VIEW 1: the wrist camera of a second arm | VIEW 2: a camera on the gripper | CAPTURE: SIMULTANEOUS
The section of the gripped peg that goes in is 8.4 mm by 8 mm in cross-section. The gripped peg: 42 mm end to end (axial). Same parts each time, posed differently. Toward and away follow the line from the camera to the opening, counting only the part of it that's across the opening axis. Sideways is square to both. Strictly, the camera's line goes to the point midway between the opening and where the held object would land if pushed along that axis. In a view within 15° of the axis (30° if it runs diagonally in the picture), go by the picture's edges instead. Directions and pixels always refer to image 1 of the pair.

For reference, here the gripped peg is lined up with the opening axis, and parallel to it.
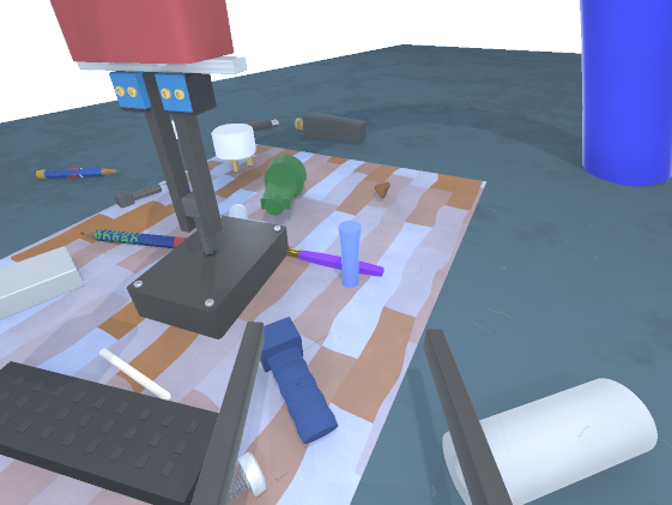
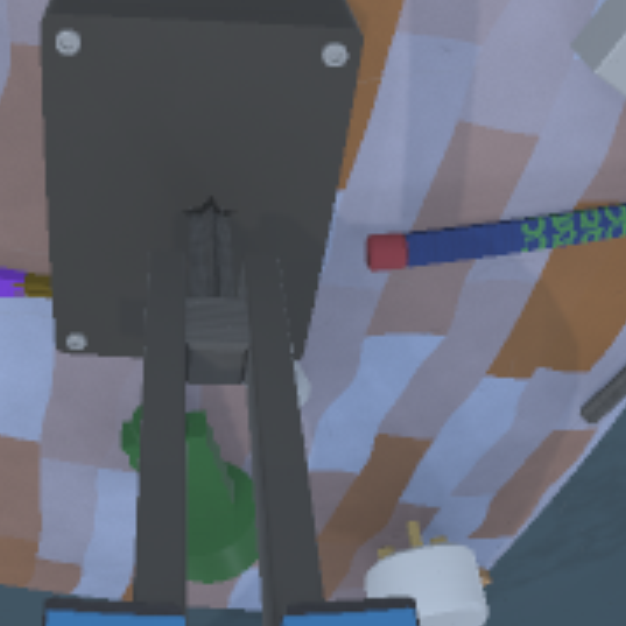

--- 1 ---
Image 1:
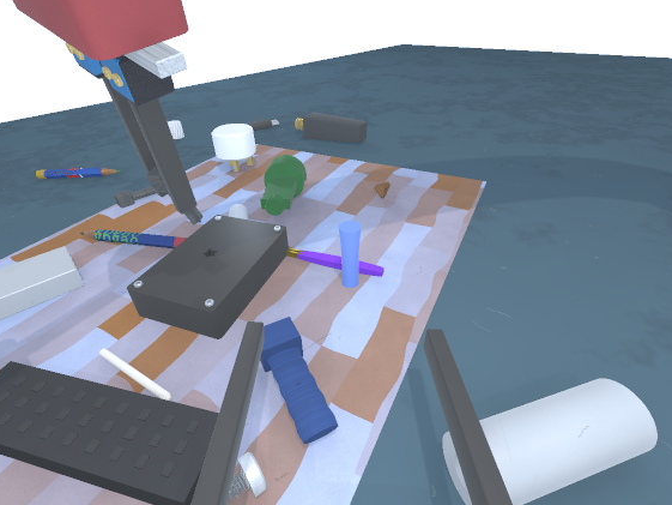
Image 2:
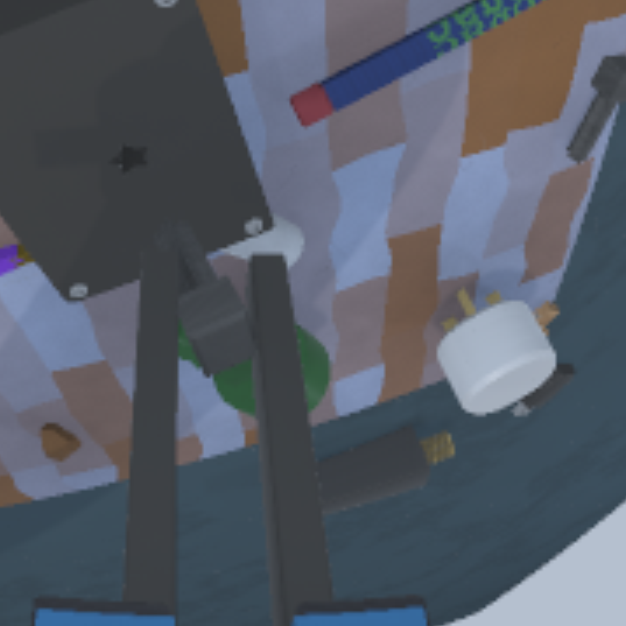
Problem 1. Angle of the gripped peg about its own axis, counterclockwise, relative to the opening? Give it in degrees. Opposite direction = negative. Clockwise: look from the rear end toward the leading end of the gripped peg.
-2
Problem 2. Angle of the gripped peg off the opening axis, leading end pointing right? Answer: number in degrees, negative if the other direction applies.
19
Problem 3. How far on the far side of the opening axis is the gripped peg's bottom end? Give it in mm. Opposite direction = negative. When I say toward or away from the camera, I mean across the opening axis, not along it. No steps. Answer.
4
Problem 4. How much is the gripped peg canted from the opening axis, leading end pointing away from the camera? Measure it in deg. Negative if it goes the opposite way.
9
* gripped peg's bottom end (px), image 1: [197, 220]

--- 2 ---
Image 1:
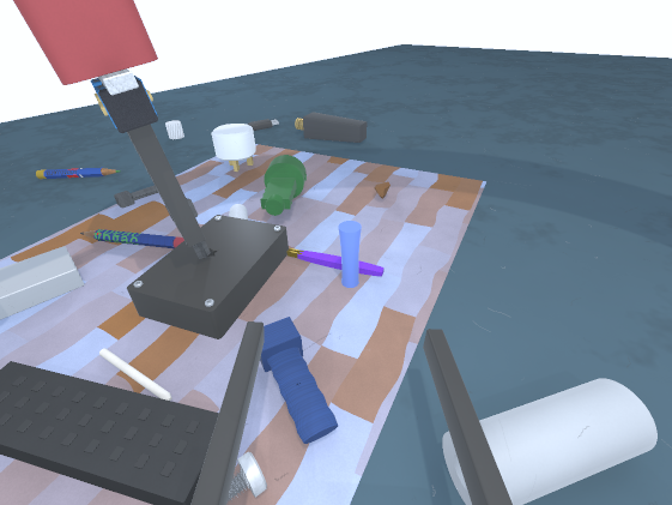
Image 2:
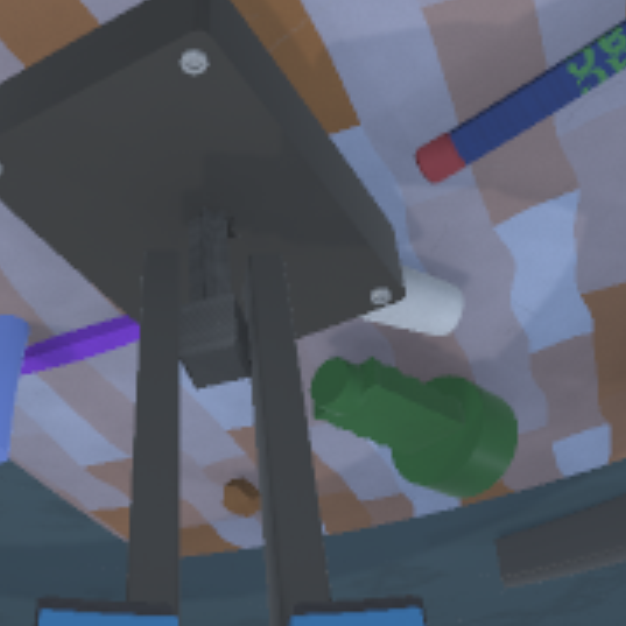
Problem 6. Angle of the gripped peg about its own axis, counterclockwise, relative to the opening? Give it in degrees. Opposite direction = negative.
-14
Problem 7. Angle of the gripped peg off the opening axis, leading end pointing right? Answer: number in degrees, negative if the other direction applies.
9
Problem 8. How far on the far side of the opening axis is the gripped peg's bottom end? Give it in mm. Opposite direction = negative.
-2
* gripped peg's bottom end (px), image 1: [204, 255]
